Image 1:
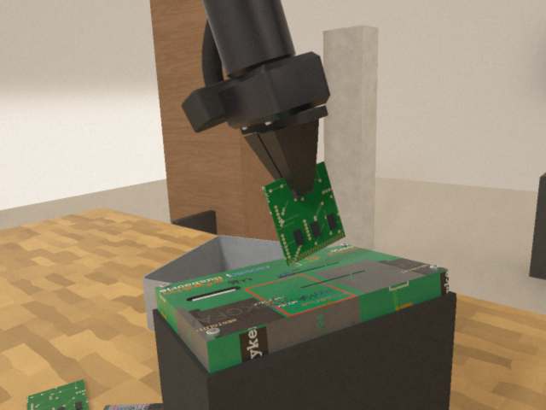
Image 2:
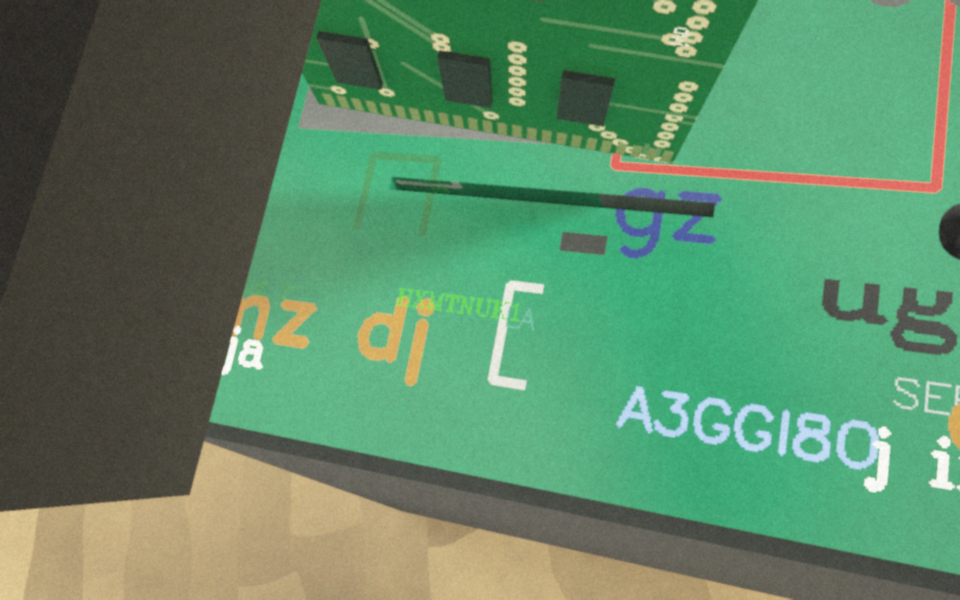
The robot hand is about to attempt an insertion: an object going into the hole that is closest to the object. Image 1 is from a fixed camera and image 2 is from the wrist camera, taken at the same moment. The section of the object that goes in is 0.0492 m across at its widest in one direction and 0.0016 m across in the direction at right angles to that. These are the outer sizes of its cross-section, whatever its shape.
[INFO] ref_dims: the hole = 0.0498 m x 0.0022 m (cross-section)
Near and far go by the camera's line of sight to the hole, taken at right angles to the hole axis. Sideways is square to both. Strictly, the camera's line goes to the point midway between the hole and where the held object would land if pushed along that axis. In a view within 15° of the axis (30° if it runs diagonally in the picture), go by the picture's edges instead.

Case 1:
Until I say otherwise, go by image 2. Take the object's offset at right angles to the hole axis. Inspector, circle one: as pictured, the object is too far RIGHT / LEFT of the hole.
Left
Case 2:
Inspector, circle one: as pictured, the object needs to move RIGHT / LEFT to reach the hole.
Right
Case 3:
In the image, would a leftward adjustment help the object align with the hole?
No
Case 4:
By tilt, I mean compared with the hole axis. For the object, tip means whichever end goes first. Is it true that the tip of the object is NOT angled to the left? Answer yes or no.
no
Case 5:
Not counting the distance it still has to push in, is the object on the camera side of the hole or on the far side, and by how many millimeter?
On the far side, 6 mm.
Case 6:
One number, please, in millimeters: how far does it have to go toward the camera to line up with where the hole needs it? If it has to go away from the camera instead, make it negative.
+6 mm
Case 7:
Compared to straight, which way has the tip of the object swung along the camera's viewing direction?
Away from the camera
